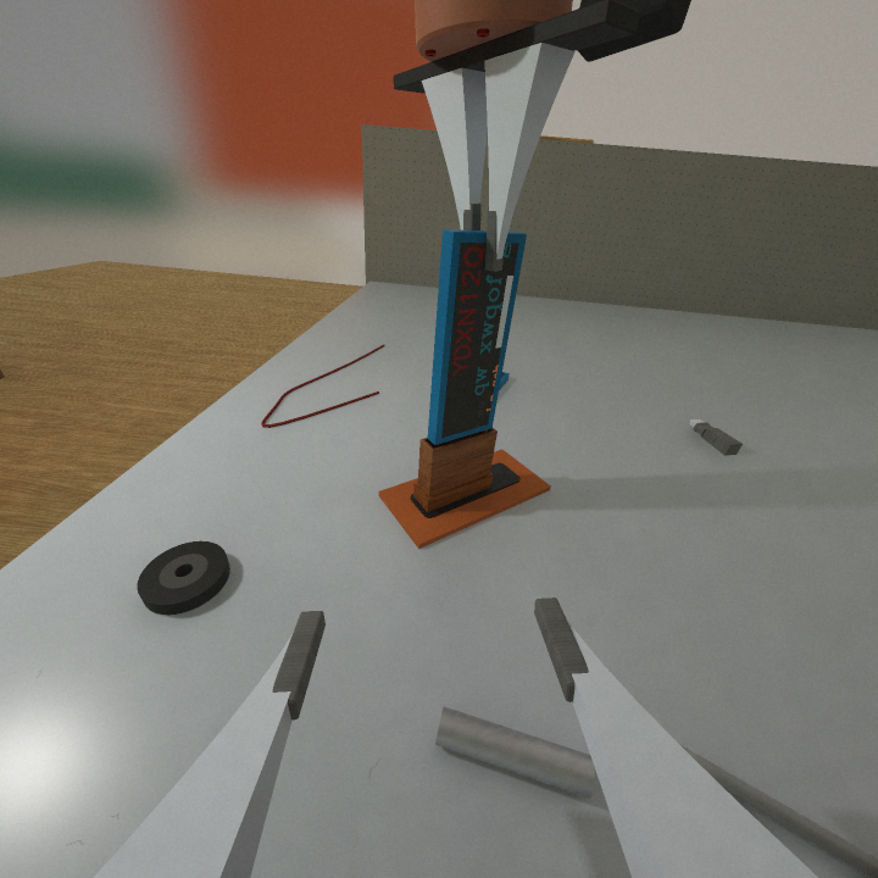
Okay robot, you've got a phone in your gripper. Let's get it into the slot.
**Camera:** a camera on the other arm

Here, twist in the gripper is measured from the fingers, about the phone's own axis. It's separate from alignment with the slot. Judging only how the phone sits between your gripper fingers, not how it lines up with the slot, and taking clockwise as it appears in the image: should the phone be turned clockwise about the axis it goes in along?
No

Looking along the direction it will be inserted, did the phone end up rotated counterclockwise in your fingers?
No
